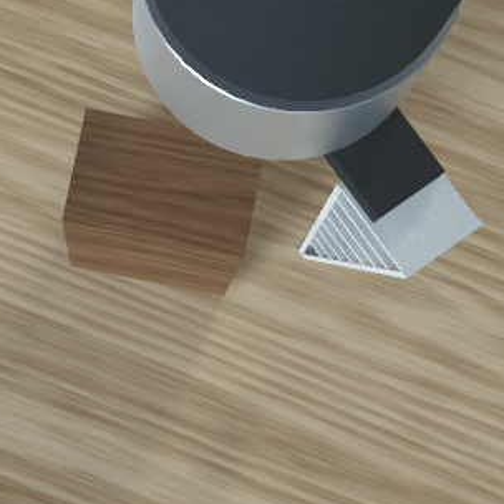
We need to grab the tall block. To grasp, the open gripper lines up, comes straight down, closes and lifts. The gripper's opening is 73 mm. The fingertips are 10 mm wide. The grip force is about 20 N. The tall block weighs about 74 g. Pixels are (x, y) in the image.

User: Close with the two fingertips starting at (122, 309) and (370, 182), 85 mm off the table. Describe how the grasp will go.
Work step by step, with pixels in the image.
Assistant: Way in: clear.
Between the pads: nothing. They close 2 mm short of it.
Answer: The fingers miss it, and close on air.
